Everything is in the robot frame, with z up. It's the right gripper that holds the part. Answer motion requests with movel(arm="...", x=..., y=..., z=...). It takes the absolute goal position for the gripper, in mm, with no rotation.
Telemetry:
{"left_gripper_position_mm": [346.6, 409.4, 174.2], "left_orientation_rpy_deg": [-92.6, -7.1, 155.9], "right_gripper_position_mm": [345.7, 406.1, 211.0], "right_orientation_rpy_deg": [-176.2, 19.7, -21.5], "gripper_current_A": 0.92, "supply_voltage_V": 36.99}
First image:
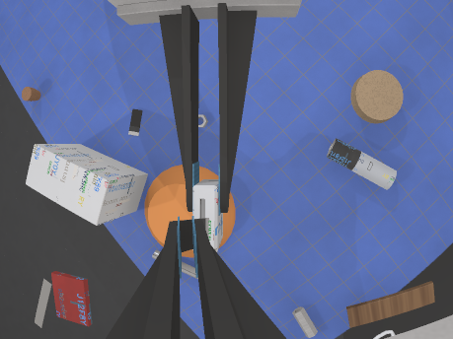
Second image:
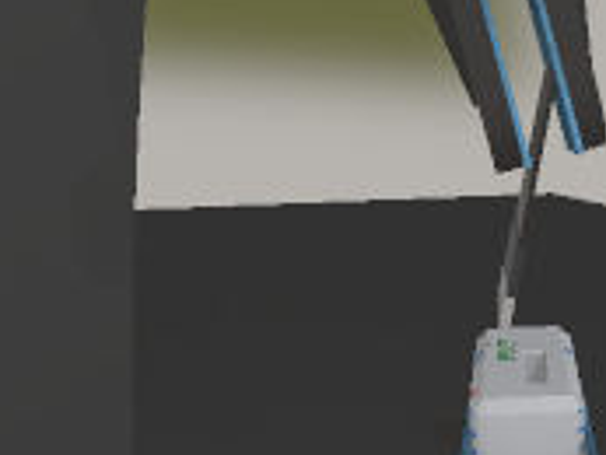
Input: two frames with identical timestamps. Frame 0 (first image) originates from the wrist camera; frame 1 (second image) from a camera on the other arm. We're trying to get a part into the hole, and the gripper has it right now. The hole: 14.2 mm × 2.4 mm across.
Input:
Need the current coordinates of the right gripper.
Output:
[345.7, 406.1, 211.0]

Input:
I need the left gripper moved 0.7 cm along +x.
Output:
movel(arm="left", x=353.6, y=409.4, z=174.2)
